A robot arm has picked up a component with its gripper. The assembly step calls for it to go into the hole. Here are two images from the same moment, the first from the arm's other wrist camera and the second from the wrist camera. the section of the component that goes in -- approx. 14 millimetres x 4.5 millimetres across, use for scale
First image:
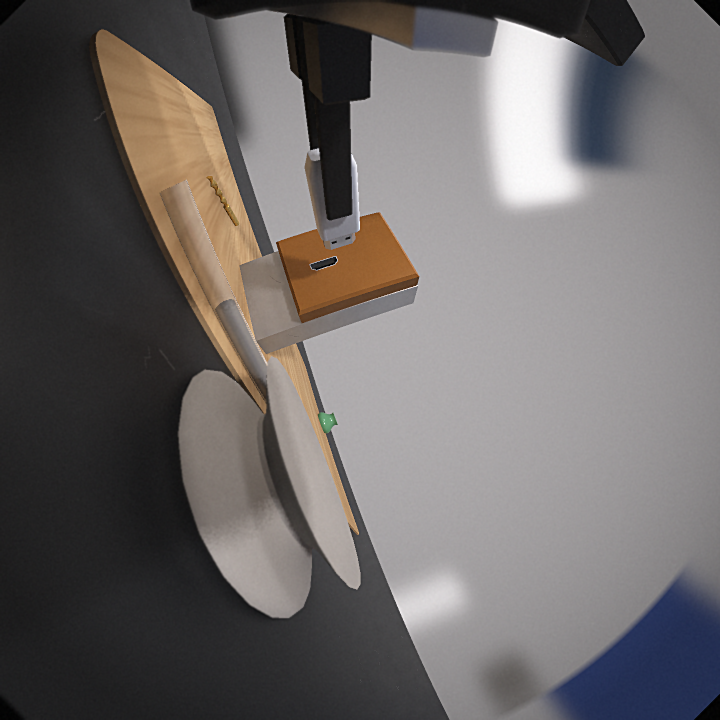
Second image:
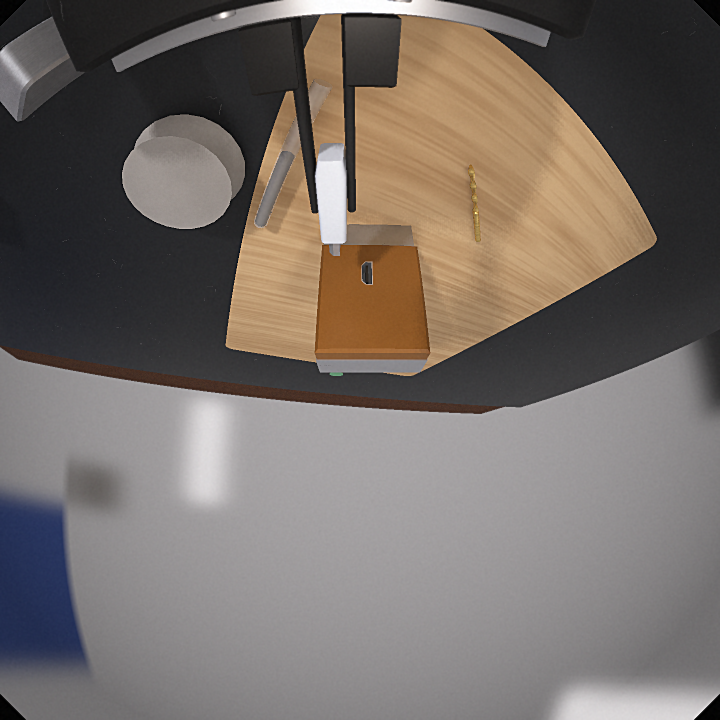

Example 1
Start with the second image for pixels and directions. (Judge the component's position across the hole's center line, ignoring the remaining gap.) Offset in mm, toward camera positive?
5.8 mm
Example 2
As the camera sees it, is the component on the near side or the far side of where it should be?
the near side
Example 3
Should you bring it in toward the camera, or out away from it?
Out away from it
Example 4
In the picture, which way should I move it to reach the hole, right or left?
right
